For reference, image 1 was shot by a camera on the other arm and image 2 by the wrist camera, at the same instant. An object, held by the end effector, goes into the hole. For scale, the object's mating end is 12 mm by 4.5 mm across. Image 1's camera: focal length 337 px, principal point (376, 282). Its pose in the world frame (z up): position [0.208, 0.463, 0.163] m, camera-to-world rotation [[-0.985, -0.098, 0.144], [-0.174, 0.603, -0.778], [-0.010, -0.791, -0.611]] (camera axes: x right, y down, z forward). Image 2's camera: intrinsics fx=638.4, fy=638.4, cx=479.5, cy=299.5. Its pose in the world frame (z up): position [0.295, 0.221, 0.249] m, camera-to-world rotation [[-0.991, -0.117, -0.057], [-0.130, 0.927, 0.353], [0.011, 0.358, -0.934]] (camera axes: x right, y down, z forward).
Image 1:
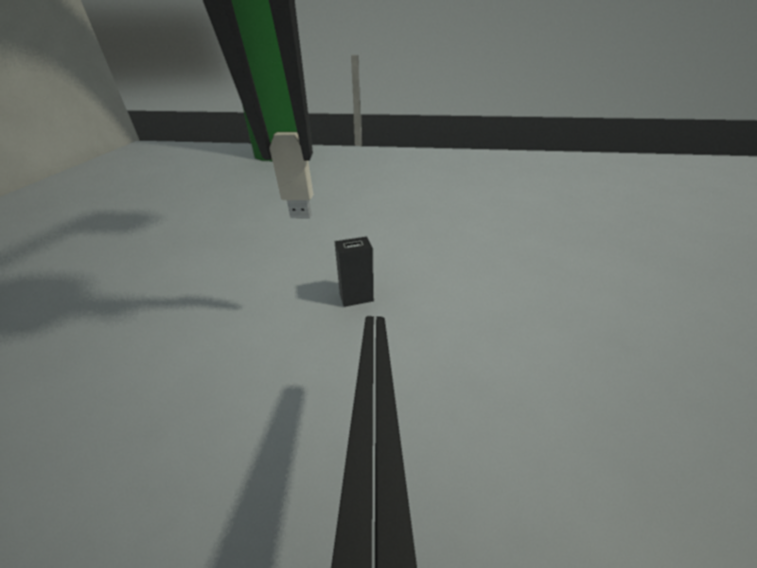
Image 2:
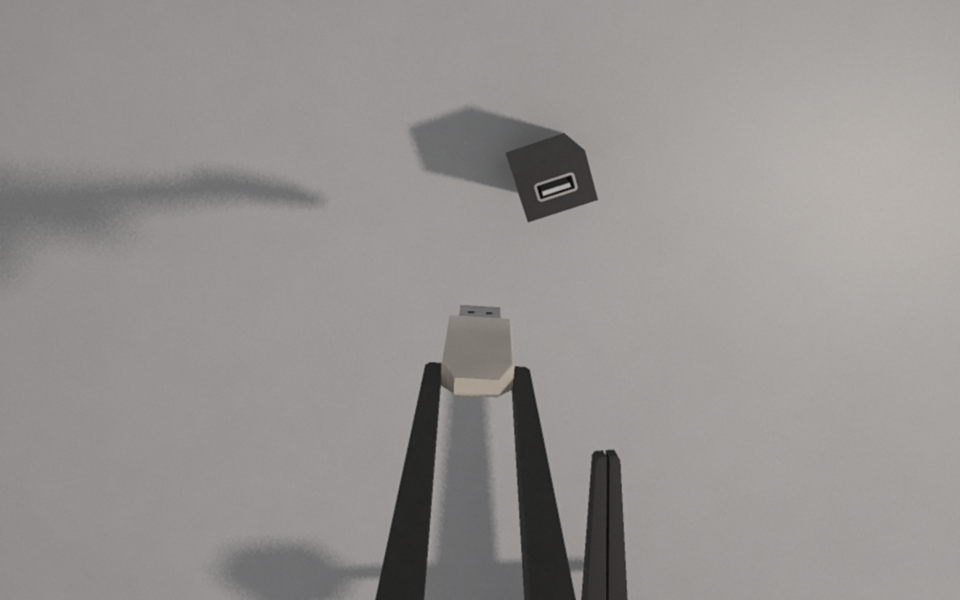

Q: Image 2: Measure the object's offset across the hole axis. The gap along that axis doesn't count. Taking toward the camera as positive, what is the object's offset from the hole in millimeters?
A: -22.8 mm
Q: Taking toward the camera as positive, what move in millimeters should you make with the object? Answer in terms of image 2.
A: 22.8 mm
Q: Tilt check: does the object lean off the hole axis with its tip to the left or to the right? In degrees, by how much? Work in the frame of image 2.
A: right, 1°
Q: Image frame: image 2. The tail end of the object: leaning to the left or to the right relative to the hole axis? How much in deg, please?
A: left, 1°
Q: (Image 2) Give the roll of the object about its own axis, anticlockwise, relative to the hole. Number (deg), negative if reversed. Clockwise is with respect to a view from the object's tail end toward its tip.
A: -22
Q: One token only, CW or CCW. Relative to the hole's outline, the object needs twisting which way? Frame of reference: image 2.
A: CCW
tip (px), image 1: (301, 216)
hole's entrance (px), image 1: (353, 244)
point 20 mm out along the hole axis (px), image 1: (351, 219)
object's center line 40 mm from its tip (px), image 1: (287, 146)
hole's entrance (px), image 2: (555, 187)
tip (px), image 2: (479, 312)
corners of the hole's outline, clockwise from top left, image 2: (536, 186), (571, 174), (575, 188), (540, 199)
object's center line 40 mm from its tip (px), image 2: (477, 374)
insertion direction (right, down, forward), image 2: [-0.01, -0.36, 0.93]
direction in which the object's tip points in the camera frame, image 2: [0.02, -0.36, 0.93]
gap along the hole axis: 37.0 mm
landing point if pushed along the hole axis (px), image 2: (478, 273)
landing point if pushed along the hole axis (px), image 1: (309, 267)
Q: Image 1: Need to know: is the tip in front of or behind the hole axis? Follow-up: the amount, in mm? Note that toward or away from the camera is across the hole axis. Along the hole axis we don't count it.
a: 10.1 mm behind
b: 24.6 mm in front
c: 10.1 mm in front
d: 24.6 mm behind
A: b
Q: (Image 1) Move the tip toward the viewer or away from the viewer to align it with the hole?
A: away
